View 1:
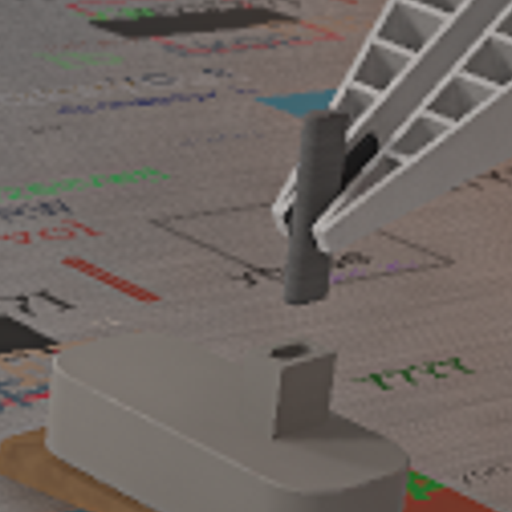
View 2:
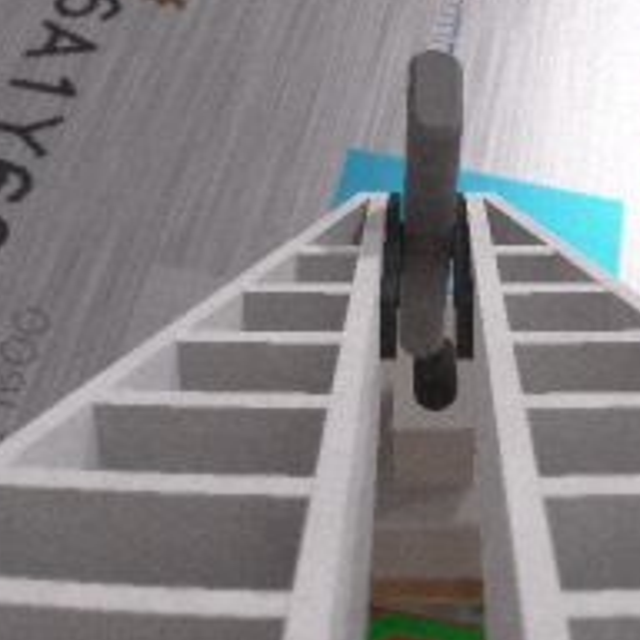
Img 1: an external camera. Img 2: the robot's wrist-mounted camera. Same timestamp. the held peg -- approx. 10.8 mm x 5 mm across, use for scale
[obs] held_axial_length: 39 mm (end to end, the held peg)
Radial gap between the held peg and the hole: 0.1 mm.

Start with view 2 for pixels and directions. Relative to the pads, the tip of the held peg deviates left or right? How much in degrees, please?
2 degrees left

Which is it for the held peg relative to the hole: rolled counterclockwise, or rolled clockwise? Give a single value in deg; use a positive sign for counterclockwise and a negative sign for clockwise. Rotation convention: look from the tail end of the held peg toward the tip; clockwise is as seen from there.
0

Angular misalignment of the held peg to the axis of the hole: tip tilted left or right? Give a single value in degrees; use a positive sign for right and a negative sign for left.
-2

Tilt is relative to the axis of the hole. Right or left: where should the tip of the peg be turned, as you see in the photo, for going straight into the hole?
right

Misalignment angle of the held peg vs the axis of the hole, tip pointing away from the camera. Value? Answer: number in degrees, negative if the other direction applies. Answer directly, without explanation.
+1

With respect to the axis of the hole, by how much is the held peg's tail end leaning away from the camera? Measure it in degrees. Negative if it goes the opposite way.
-1
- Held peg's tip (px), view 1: (304, 300)
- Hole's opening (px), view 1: (291, 351)
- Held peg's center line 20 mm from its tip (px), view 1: (315, 205)
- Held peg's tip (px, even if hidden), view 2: (421, 320)
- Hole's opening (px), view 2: (434, 371)
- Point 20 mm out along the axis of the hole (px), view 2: (435, 277)
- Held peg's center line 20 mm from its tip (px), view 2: (427, 216)
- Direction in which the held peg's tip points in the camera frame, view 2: [-0.04, 0.62, 0.79]
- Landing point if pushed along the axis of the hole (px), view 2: (421, 371)
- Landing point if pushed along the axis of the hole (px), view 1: (297, 353)
